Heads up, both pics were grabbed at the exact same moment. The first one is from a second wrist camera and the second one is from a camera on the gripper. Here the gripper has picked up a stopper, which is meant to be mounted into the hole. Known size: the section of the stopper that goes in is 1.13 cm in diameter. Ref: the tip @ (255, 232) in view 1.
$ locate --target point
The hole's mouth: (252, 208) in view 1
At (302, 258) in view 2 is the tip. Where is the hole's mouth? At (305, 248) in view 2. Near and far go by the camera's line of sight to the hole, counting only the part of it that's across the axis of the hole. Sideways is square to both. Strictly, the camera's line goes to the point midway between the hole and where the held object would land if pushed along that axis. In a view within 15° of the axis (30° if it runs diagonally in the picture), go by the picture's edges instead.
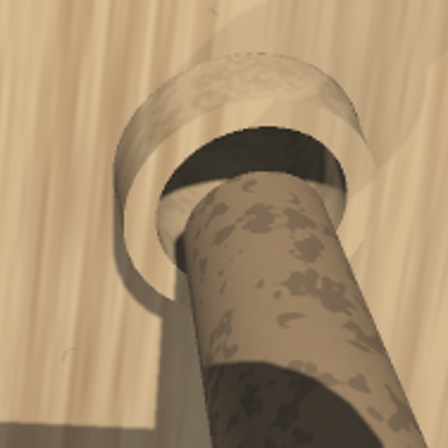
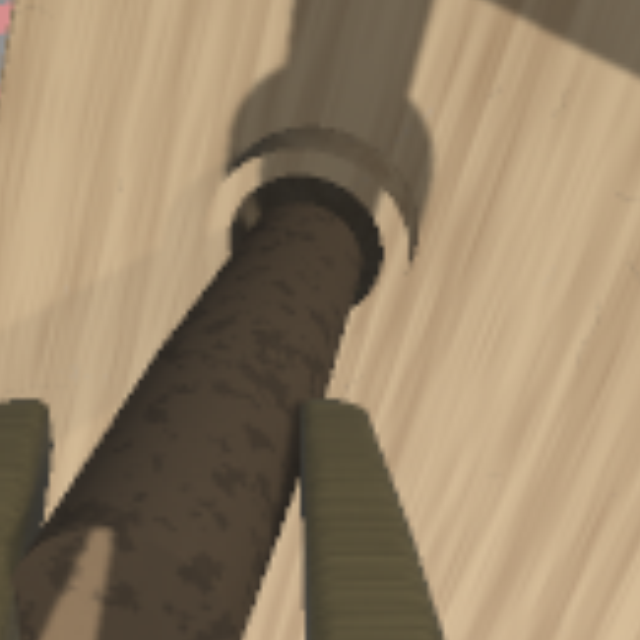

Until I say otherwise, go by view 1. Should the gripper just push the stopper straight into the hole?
Yes. It's lined up and straight, so guide it straight in.
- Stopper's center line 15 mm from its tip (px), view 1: (306, 412)
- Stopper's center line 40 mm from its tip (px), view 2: (143, 578)
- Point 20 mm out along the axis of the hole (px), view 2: (241, 376)
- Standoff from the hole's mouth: 0.2 cm
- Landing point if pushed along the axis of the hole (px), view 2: (308, 247)
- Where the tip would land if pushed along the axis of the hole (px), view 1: (249, 210)
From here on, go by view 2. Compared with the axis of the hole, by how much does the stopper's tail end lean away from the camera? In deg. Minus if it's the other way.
0
